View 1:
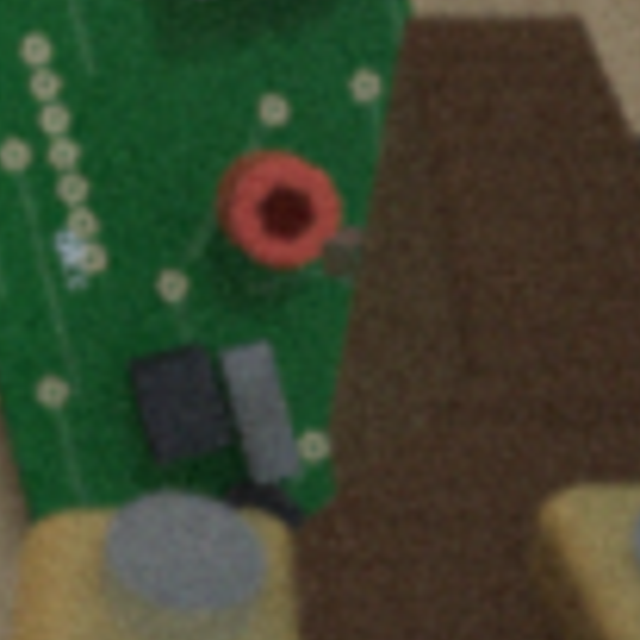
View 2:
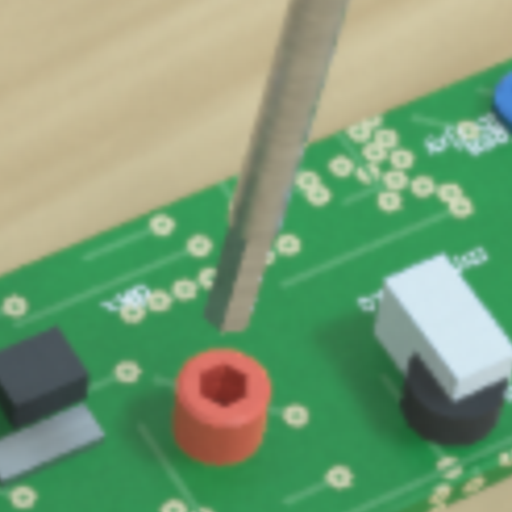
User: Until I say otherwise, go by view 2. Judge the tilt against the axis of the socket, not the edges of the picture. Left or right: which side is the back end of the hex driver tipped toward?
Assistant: Right
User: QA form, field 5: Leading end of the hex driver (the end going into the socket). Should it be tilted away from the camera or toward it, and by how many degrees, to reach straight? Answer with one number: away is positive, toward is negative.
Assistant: 4°
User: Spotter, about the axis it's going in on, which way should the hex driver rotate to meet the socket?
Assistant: Counterclockwise
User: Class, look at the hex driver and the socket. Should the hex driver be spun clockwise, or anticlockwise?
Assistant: anticlockwise
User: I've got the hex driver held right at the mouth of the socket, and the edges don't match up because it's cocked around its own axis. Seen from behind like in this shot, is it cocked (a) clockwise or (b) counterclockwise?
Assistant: a
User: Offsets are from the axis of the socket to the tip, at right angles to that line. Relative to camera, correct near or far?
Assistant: Far
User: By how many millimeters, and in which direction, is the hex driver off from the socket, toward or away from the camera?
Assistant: 1.7 mm toward the camera
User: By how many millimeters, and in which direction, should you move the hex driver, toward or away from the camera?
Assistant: 1.7 mm away from the camera
